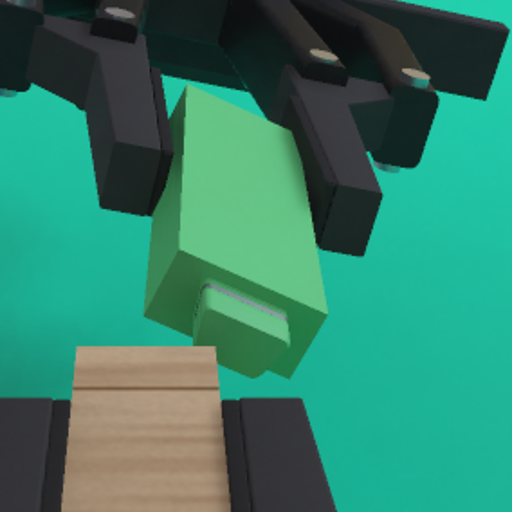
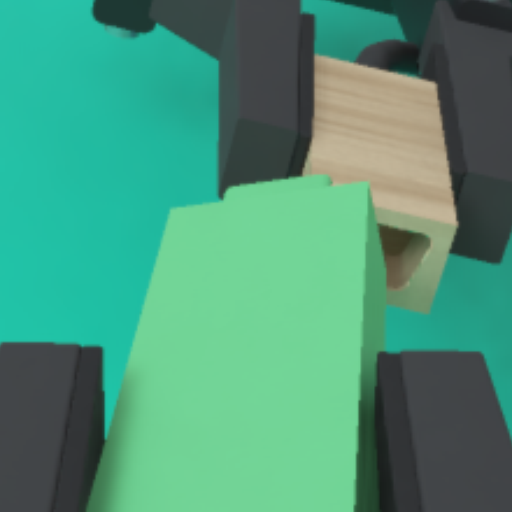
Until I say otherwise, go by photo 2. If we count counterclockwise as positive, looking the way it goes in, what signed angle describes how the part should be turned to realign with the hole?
-25°
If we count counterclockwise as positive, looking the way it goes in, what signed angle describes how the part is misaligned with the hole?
25°
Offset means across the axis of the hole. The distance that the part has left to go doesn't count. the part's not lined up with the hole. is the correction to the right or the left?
to the right
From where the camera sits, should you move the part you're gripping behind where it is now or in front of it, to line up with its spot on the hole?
Behind
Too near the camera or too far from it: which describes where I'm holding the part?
Too near the camera.
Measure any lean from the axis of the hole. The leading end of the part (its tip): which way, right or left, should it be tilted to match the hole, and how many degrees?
Left, 2°
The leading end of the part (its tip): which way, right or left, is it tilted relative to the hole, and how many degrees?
Right, 2°
